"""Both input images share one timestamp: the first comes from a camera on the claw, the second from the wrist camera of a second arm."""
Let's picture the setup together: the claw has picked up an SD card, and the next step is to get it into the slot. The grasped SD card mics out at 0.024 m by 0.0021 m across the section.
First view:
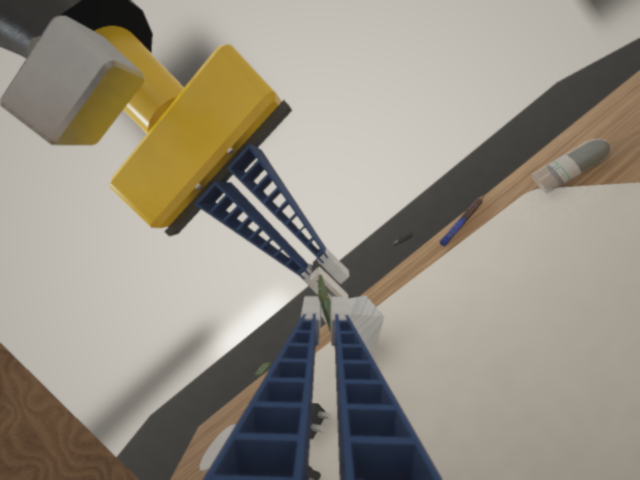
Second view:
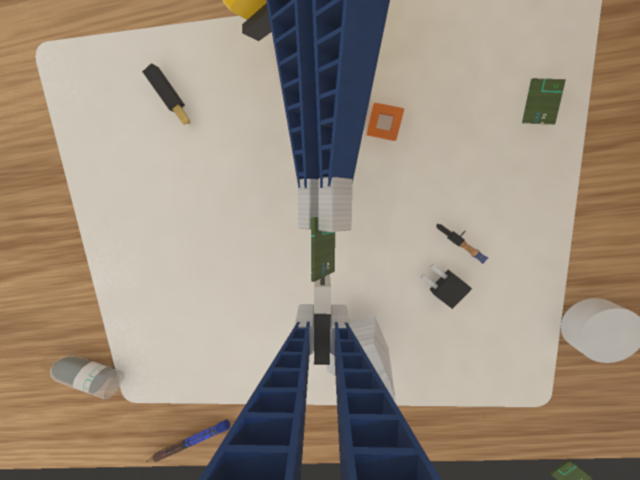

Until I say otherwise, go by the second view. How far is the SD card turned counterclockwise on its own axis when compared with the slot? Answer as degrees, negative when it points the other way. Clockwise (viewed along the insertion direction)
-27
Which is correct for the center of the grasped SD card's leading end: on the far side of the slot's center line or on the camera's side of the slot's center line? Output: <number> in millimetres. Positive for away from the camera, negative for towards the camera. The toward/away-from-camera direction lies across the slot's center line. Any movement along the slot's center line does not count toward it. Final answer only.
-3.9
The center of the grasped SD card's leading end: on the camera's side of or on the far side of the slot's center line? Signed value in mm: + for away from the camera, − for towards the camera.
-3.9
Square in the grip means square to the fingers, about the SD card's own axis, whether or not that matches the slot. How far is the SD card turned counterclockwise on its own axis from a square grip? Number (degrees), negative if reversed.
17
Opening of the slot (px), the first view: (329, 292)
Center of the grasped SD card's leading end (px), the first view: (325, 290)
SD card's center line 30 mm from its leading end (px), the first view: (325, 312)
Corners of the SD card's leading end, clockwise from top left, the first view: (318, 274), (321, 274), (331, 305), (328, 306)
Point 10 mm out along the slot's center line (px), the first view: (330, 298)
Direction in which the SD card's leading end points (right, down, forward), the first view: [0.01, -0.24, 0.97]
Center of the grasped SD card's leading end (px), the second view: (323, 276)
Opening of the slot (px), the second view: (322, 278)
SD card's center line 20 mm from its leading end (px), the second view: (323, 239)
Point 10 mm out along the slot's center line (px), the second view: (322, 261)
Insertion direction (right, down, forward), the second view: [-0.01, 0.99, 0.13]
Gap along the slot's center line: 2.4 mm
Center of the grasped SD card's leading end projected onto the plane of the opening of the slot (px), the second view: (323, 280)
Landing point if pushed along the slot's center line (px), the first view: (325, 288)
